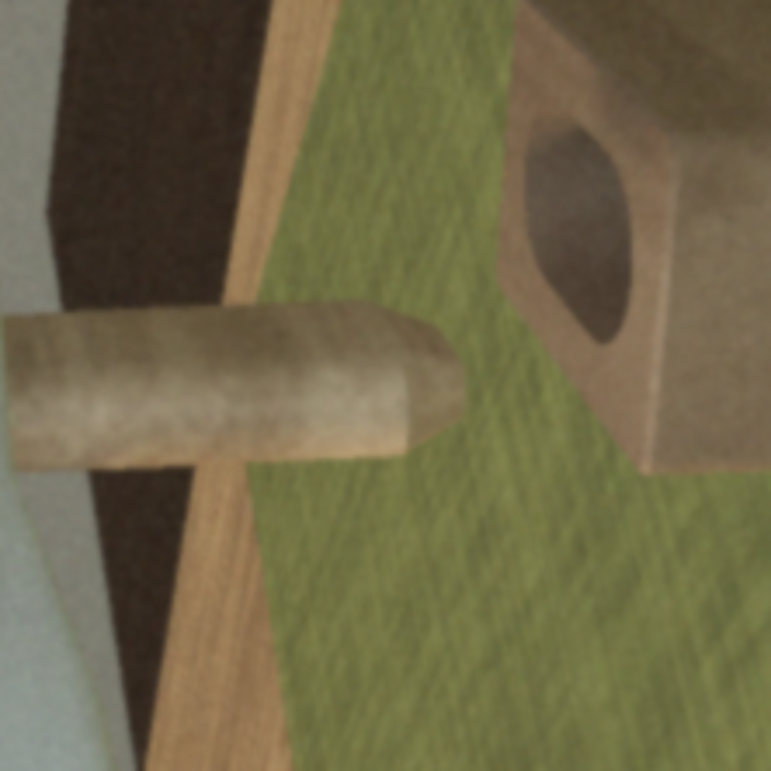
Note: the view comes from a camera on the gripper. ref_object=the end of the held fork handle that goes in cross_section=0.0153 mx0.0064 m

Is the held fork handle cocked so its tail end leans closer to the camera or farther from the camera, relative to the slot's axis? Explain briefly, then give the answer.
Leading end at [447, 371]
20 mm back along its center line: [113, 386]
If it were straight, that would be at [116, 381]
The difference has a component of 3.3 px farther from the camera
At about 2.65 px/mm, that's 3.3 / 2.65 = 1.2 mm
Its tail end leans asin(1.2 / 20) = 3° that way, so its leading end points closer to the camera
Answer: Farther
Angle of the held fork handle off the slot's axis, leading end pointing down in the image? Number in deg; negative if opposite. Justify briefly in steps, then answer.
Leading end at [447, 371]
20 mm back along its center line: [113, 386]
If it were straight, that would be at [116, 381]
The difference has a component of 5.8 px down in the image
At about 16.95 px/mm, that's 5.8 / 16.95 = 0.3 mm
Its tail end leans asin(0.3 / 20) = 1° that way, so its leading end points up in the image
Answer: -1
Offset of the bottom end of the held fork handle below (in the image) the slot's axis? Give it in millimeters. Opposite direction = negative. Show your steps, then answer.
Leading end at [447, 371], slot at [575, 218]
Gap along the axis ≈ 9.6 mm
Pushed straight in, it lands at [605, 367]
Its miss has a component of 149.3 px down in the image
Scale that way ≈ 16.51 px/mm
Offset = 149.3 / 16.51 = 9.0 mm
Answer: 9.0
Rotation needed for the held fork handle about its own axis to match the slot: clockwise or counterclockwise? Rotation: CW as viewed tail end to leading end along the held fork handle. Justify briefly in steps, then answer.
Across its leading end, its midline runs from [447, 402] to [448, 340]
Matched to the slot, that would run from [447, 401] to [448, 342]
So it's rolled about 6° counterclockwise
Answer: Clockwise
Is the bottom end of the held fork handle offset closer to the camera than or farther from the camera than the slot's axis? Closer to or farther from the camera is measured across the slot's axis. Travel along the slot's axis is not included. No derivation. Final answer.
Closer
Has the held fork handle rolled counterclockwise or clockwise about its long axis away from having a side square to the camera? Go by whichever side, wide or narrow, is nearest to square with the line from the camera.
Clockwise
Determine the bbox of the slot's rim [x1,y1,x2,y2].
[523, 99, 632, 344]
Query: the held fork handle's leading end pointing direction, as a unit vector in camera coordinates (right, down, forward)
[1.00, -0.04, 0.01]
